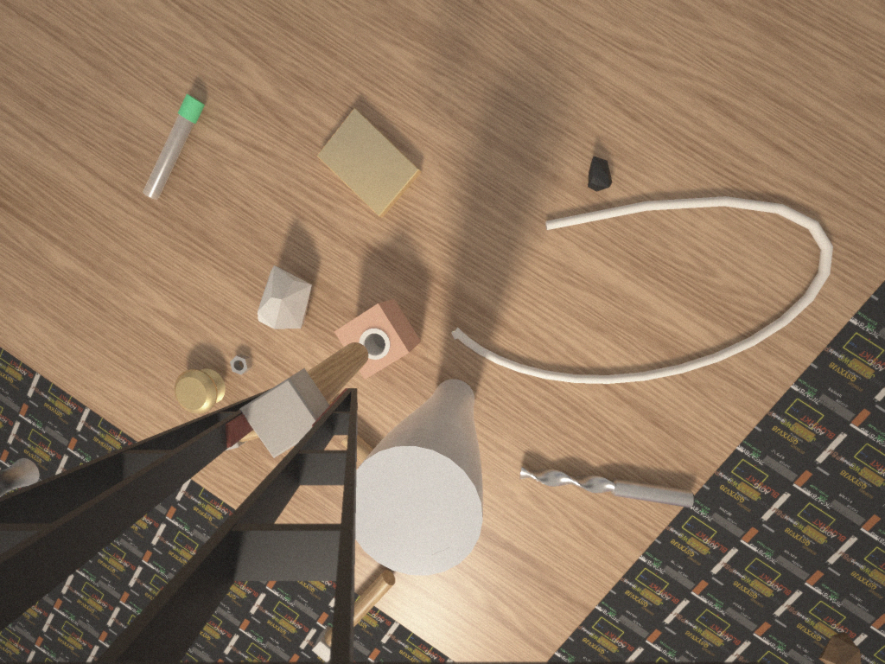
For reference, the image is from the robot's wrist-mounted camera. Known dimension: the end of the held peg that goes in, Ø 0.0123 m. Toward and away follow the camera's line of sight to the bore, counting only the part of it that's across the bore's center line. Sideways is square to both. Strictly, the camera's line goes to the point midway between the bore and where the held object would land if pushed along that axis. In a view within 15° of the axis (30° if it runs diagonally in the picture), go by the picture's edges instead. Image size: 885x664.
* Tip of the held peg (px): (355, 355)
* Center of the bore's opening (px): (374, 344)
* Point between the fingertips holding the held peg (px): (314, 396)
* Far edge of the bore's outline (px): (365, 349)
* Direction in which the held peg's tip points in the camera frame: [0.00, -0.12, 0.99]
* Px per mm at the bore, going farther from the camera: 1.5
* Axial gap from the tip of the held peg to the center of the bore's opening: 66 mm
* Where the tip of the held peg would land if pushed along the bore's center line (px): (392, 333)
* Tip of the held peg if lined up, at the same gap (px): (332, 369)
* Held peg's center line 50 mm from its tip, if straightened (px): (305, 385)
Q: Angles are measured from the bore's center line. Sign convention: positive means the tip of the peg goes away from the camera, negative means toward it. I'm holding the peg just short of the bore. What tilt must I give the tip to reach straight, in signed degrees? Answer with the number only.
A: -8
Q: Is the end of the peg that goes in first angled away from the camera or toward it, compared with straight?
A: away
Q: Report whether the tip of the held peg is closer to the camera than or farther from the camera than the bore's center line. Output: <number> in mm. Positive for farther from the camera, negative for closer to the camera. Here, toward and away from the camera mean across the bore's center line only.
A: -14
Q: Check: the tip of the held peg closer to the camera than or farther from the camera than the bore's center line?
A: Closer
